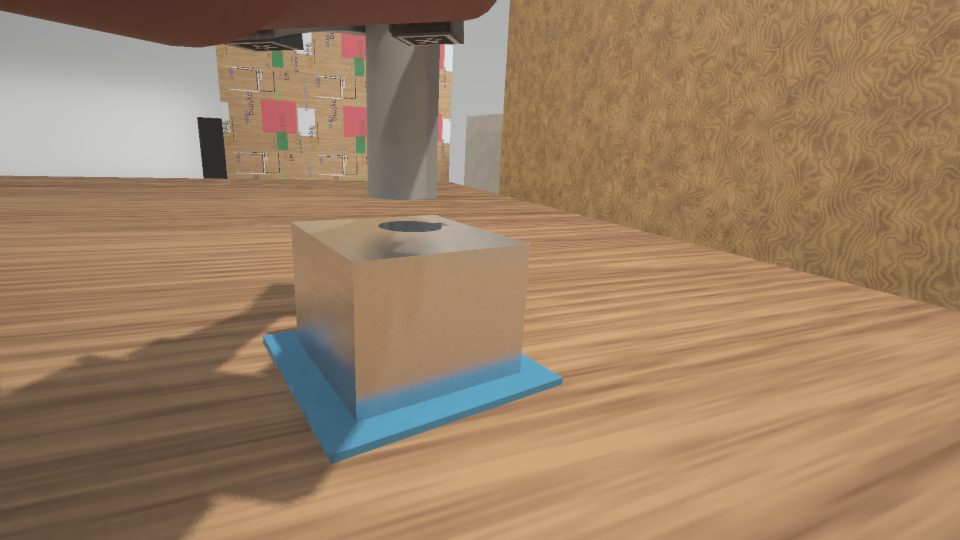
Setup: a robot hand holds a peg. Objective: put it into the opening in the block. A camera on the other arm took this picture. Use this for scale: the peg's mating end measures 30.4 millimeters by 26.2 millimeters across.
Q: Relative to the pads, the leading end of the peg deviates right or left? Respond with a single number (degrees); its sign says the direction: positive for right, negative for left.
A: -3

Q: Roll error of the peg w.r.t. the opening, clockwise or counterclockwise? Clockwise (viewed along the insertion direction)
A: clockwise

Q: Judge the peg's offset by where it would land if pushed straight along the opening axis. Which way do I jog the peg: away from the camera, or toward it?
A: toward

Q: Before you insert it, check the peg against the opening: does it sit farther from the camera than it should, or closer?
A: Farther
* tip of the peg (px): (397, 196)
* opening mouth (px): (410, 226)
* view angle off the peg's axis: 83 deg
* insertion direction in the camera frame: [-0.05, 0.96, 0.26]
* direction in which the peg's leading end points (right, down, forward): [-0.05, 0.96, 0.26]
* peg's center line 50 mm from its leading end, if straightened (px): (397, 77)
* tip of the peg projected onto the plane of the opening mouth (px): (397, 221)
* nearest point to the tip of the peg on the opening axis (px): (410, 199)
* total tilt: 0 deg
